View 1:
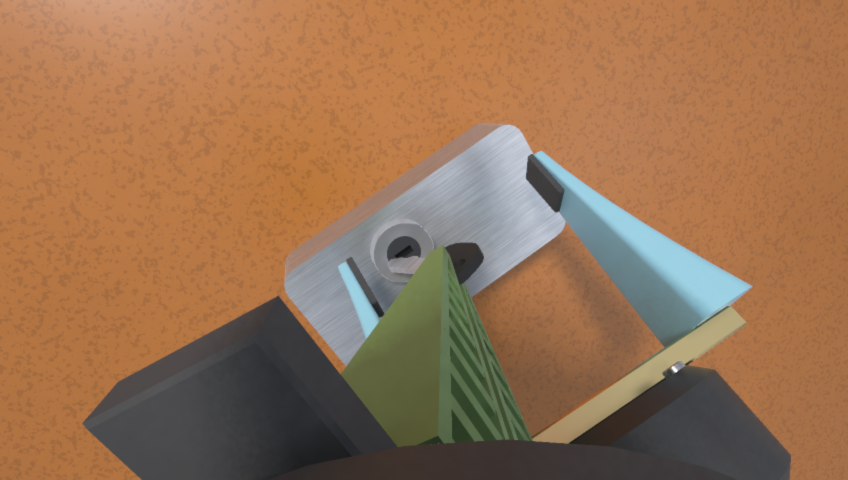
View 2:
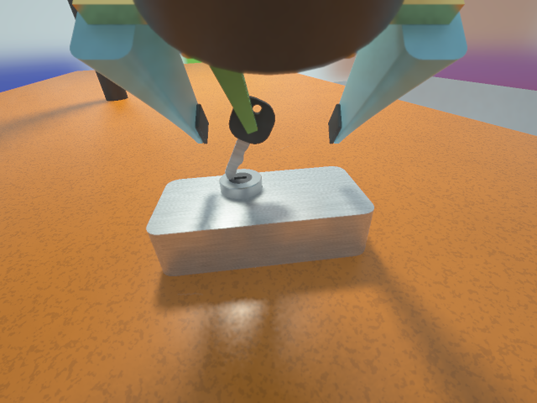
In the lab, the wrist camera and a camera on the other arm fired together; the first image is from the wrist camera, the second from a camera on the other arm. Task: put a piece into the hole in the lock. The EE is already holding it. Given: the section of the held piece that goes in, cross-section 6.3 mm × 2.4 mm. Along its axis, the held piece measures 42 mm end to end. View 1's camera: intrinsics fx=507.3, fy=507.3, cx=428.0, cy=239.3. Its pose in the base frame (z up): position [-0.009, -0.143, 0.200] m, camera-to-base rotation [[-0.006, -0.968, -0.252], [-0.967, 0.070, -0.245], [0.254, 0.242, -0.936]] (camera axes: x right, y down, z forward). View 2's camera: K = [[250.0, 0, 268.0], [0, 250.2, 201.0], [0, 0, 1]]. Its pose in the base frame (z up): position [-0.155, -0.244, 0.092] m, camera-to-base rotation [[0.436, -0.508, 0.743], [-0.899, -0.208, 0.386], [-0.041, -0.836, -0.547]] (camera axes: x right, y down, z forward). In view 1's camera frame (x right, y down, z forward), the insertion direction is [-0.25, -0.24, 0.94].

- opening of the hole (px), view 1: [404, 253]
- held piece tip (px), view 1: [391, 263]
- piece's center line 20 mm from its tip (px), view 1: [425, 265]
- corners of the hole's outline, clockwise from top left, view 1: [394, 255], [409, 244], [413, 250], [398, 261]
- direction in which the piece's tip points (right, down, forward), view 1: [-0.61, 0.01, 0.79]
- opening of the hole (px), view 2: [240, 177]
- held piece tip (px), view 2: [229, 178]
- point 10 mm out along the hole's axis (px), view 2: [238, 160]
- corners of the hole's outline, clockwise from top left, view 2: [234, 177], [246, 176], [246, 178], [234, 179]
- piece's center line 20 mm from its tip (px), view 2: [242, 143]
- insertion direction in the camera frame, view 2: [0.04, 0.84, 0.55]
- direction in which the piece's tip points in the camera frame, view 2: [-0.41, 0.77, 0.49]
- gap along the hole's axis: 0.6 mm
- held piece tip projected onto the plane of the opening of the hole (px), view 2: [229, 179]
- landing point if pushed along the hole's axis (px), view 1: [390, 263]
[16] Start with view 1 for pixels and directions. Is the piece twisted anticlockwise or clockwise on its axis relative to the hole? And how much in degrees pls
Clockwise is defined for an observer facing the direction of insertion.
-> 1.6 deg clockwise
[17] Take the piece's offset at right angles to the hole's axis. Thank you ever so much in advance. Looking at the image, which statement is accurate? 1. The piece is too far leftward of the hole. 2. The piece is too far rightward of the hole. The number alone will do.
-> 1
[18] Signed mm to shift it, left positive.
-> -4.8 mm
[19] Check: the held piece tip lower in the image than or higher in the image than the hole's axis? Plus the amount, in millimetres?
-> 3.3 mm lower
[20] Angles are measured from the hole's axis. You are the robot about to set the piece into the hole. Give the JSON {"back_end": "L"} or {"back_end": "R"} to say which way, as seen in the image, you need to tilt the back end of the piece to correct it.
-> {"back_end": "L"}
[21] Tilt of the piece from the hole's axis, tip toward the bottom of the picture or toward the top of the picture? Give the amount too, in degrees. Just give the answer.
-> 11.8 deg down
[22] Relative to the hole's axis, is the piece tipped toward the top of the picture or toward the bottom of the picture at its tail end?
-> up
